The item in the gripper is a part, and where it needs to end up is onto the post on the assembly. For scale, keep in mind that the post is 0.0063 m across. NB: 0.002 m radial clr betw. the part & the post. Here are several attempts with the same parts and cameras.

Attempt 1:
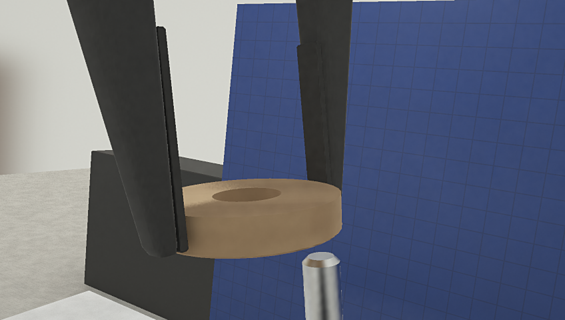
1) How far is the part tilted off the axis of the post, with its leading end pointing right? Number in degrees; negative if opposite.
-1
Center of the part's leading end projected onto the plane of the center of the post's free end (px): x=252, y=274

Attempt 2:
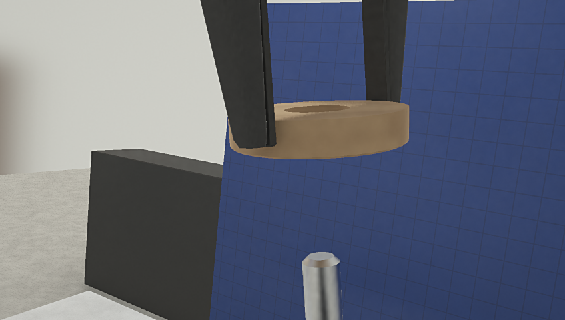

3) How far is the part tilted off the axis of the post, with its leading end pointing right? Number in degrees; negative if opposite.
-1
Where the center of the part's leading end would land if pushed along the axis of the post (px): x=325, y=258

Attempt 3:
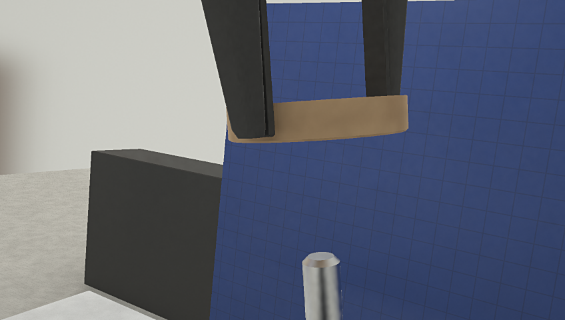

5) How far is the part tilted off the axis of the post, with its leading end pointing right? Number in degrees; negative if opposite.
0
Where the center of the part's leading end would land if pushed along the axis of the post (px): x=324, y=259

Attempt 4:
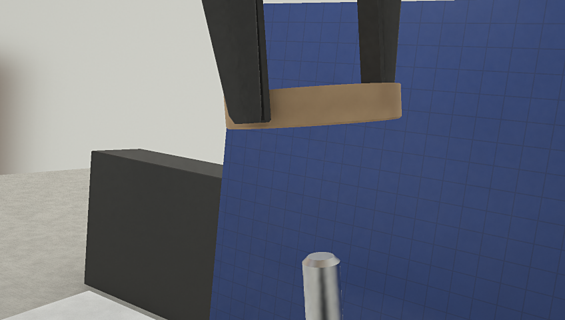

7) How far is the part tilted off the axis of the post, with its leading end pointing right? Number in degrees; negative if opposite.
0
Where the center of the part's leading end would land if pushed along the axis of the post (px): x=320, y=255

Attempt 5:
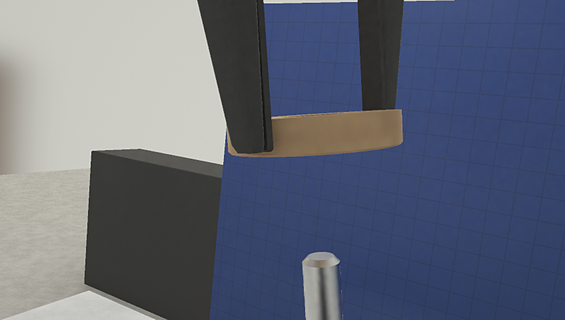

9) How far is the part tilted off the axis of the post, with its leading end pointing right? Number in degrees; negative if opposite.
0
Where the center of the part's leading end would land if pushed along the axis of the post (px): x=320, y=255

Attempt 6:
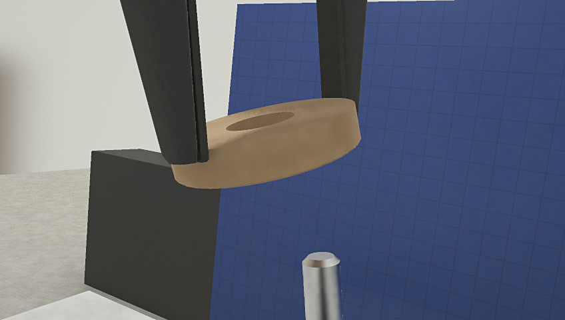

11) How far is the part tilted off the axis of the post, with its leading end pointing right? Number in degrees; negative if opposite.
8
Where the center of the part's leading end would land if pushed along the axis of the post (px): x=275, y=271

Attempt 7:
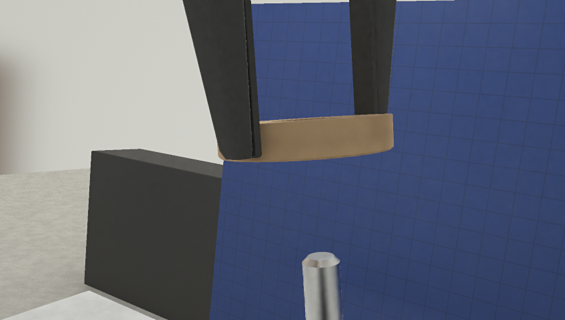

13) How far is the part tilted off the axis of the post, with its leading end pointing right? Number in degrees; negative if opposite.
0
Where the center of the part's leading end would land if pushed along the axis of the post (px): x=311, y=257

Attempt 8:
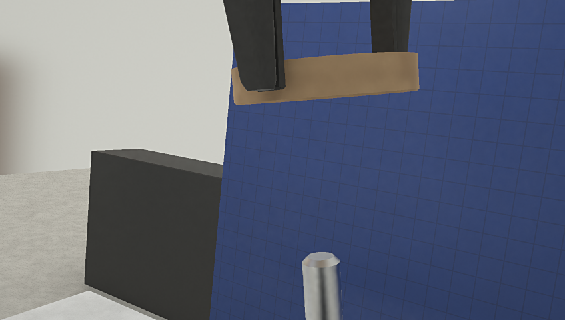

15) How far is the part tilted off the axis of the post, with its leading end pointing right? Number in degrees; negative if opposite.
1
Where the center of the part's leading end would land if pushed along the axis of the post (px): x=334, y=261
